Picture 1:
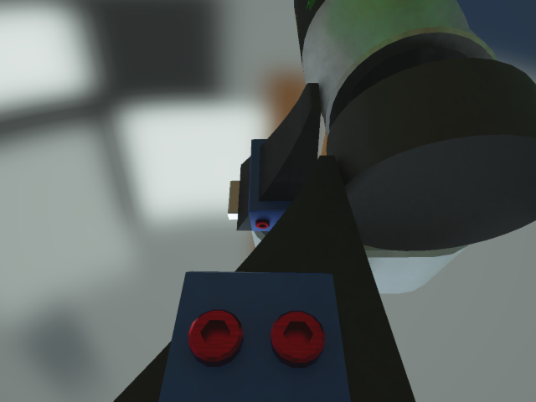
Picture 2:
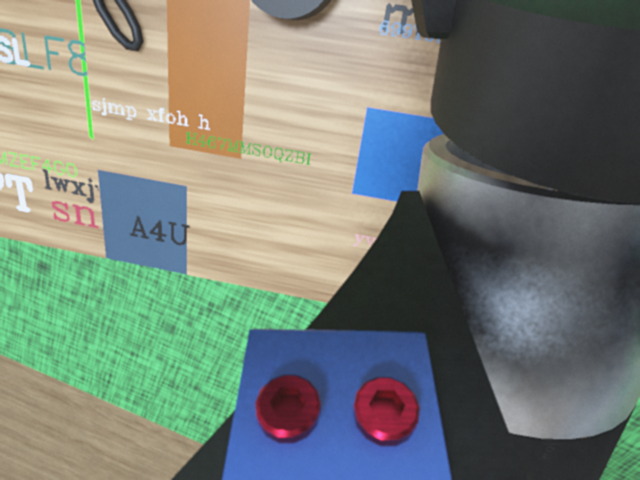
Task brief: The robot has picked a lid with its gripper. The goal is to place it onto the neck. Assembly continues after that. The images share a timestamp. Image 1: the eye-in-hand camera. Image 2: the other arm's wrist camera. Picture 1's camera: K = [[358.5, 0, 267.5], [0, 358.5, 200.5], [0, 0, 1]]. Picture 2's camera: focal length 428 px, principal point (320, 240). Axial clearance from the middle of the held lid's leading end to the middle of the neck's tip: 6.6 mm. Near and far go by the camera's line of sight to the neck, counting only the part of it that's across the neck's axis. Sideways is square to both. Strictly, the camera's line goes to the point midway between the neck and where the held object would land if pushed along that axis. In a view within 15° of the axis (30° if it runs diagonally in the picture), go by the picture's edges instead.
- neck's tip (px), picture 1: (411, 117)
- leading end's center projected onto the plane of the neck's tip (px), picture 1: (416, 125)
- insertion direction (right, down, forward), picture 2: [-0.03, 0.90, 0.44]

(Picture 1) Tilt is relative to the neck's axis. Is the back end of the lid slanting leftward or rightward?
It slants leftward.
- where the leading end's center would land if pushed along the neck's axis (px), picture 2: (566, 158)

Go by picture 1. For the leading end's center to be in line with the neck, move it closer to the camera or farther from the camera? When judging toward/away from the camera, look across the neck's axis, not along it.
closer

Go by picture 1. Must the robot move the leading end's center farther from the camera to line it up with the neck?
no

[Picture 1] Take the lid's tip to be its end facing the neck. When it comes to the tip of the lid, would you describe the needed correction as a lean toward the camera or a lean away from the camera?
Away
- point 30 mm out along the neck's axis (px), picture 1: (455, 200)
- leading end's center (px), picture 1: (424, 139)
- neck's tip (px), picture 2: (549, 154)
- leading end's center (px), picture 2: (577, 118)
